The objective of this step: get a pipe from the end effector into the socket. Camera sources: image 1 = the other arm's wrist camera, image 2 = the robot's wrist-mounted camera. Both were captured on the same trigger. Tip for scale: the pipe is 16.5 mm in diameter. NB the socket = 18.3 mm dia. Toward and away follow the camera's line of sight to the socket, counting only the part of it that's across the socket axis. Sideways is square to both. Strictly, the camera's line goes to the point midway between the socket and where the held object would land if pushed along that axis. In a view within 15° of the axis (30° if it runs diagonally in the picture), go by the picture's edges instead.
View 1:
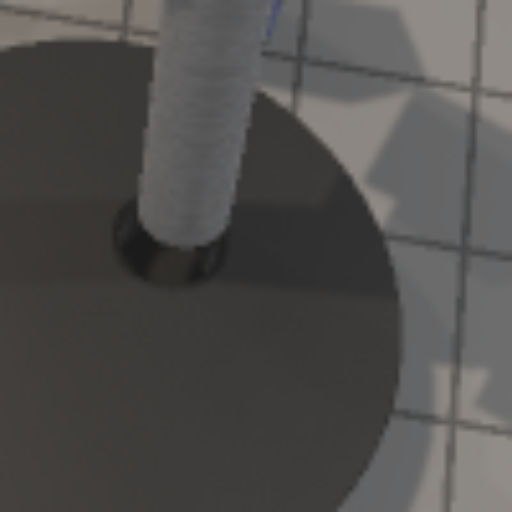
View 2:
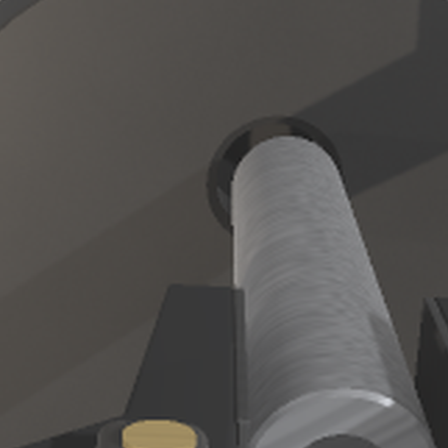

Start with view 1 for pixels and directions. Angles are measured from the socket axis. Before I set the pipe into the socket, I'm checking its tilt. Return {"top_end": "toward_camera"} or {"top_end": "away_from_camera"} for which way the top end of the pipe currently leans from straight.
{"top_end": "away_from_camera"}
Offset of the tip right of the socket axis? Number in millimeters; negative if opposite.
0.5
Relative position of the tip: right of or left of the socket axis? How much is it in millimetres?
right, 0.5 mm
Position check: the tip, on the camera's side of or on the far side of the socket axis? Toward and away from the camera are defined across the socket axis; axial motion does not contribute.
far side
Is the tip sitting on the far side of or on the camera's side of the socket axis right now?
far side
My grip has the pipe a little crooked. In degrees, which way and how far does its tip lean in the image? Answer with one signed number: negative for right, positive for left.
-6.4°
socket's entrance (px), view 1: (170, 239)
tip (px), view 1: (183, 209)
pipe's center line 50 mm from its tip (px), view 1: (212, 25)
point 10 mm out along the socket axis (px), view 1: (178, 215)
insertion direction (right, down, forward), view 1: [-0.06, 0.34, 0.94]
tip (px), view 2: (286, 190)
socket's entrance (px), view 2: (275, 183)
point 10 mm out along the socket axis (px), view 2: (286, 204)
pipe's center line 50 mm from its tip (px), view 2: (306, 295)
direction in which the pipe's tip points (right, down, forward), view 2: [-0.04, -0.33, 0.94]
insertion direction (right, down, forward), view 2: [-0.17, -0.41, 0.89]
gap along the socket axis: 9.3 mm
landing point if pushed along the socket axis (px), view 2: (276, 171)
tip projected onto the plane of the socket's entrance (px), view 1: (175, 231)
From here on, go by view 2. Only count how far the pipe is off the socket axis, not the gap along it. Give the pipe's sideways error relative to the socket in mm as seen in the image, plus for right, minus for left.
+1.1 mm
